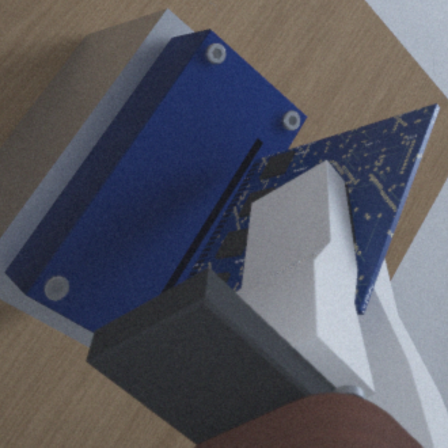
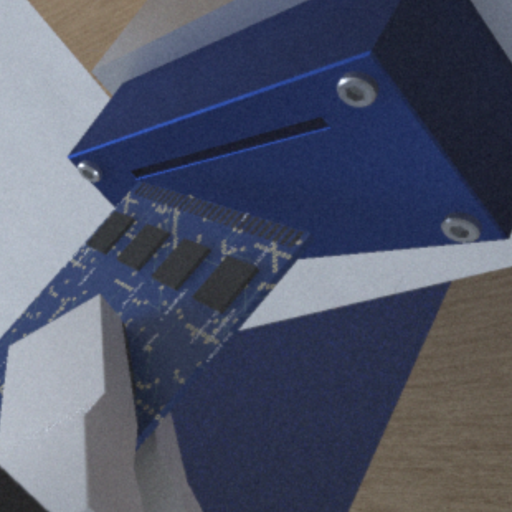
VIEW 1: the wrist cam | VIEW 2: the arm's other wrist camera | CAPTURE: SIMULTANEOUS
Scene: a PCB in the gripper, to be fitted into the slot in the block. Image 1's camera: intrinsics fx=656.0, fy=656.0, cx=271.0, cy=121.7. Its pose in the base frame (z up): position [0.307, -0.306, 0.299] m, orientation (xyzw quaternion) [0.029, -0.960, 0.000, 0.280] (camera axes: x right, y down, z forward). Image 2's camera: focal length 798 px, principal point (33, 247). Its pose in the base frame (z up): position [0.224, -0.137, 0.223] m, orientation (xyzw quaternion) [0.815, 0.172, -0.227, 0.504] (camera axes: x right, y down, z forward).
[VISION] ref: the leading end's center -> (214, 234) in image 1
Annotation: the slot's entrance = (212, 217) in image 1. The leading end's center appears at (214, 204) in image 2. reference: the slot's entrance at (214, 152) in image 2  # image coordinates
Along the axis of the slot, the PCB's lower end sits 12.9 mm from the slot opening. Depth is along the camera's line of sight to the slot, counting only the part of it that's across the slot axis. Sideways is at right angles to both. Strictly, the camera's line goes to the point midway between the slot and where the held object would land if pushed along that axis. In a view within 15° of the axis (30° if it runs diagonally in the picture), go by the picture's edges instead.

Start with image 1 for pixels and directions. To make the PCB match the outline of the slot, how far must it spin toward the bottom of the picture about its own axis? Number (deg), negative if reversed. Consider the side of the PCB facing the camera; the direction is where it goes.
8
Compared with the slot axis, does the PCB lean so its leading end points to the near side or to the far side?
Near side
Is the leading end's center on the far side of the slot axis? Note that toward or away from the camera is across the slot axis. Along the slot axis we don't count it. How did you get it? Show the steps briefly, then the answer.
Image 1: leading end at (214, 234), slot at (212, 217)
Image 2: leading end at (214, 204), slot at (214, 152)
Let g be the gap along the axis, d the offset away from image 1's camera, and s the offset downward in image 1
s ≈ 4.3 mm
In image 1 it looks 1.9 mm out along the axis: 0.48 g + 0.88 d - 0.02 s = 1.9
In image 2 it looks 8.7 mm out along the axis: 0.81 g - 0.13 d - 0.57 s = 8.7
Solving: g = 13.0 mm, d = -4.8 mm
=> No
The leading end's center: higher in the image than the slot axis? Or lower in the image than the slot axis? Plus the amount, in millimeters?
Lower, 4.3 mm
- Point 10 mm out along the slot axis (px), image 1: (228, 222)
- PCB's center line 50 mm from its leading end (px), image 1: (344, 208)
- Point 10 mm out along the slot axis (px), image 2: (192, 186)
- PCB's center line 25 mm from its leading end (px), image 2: (134, 297)
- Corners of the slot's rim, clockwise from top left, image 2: (129, 171), (321, 117), (329, 127), (136, 179)
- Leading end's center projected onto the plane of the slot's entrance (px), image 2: (242, 159)
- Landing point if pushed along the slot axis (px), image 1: (194, 227)
